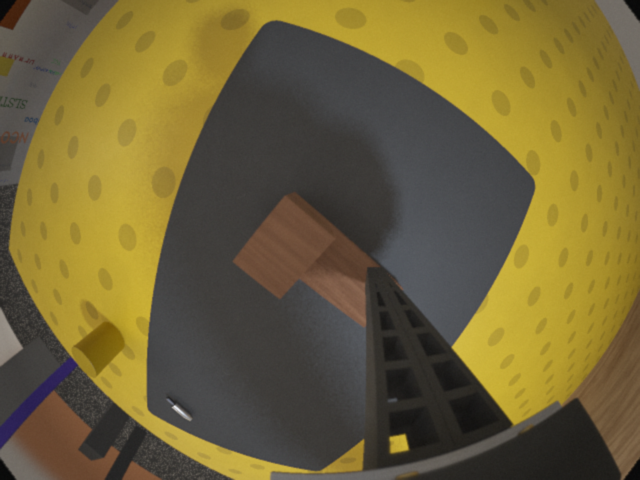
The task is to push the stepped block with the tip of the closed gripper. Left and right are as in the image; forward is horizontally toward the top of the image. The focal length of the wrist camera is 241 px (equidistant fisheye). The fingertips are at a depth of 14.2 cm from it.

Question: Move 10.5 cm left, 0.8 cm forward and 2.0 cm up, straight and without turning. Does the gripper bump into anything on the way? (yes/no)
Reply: yes
